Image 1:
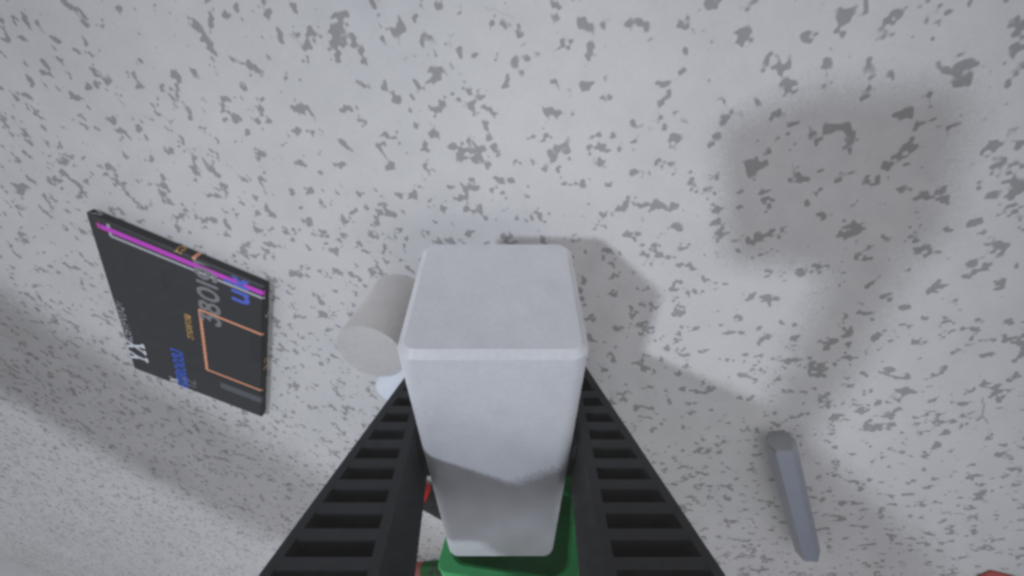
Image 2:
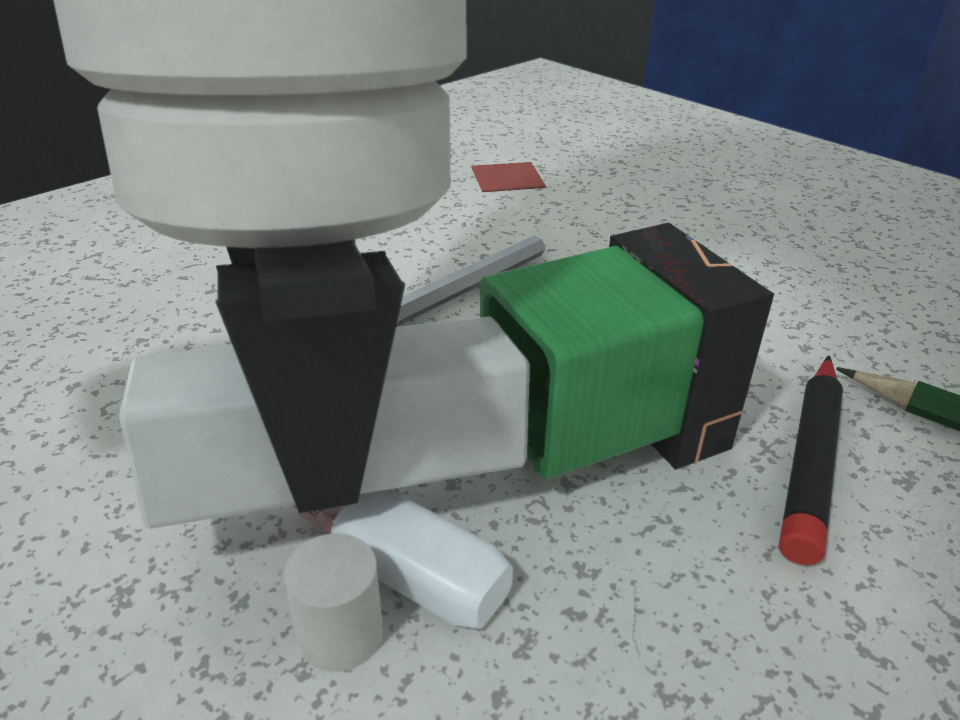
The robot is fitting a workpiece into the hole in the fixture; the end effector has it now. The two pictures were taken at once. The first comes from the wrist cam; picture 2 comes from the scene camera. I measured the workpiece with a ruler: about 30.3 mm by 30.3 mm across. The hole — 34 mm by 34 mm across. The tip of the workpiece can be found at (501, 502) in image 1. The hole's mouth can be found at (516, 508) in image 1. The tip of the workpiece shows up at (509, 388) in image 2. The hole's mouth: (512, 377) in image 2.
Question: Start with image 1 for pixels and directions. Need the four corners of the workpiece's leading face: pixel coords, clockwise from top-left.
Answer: (461, 459), (543, 459), (549, 552), (452, 552)
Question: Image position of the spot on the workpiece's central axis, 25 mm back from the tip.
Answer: (500, 463)
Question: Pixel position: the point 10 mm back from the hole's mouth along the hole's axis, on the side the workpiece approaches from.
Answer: (511, 491)
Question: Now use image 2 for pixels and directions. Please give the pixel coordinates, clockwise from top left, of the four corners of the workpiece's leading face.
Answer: (493, 318), (529, 362), (526, 463), (492, 410)
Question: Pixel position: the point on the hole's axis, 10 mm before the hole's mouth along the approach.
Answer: (478, 387)
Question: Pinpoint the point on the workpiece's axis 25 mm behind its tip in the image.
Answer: (413, 402)
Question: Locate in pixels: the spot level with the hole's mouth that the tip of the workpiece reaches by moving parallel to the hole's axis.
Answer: (520, 385)
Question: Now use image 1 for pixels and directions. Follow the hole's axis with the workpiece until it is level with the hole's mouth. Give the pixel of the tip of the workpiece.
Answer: (503, 507)
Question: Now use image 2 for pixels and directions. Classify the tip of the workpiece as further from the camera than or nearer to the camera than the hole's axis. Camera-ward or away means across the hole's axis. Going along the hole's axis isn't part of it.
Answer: nearer
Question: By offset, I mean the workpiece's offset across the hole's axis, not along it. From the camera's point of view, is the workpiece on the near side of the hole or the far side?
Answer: The near side.
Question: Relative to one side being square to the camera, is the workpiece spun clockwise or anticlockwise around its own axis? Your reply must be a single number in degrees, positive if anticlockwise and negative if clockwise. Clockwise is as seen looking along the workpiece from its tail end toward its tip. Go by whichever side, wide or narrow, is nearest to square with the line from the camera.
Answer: -29
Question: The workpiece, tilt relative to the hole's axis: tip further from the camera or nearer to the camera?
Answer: nearer
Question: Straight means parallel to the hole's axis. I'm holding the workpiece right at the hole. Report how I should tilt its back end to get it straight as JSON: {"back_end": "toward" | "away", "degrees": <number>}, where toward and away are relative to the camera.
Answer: {"back_end": "toward", "degrees": 5}
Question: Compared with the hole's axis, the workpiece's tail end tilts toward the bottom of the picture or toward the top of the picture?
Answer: up
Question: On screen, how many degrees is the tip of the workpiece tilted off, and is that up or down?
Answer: 8°, down
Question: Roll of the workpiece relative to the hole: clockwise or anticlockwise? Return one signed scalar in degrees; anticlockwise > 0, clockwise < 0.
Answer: 10
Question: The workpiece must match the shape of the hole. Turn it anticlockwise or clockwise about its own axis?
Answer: clockwise
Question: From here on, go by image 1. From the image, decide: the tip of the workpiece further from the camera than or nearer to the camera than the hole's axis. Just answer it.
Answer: further
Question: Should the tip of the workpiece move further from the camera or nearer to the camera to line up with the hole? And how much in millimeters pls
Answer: 1.7 mm nearer
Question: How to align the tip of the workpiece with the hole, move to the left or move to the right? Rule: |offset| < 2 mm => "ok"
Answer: right
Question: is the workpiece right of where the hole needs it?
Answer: no
